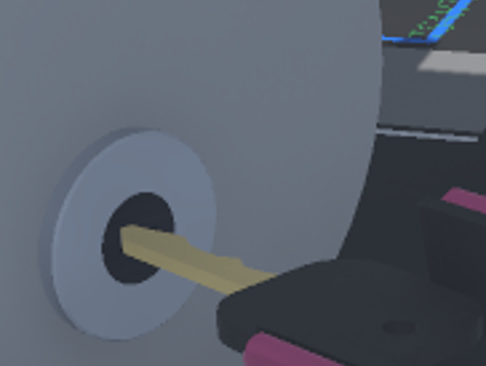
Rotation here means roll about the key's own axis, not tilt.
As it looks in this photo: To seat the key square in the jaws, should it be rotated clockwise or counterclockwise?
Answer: counterclockwise
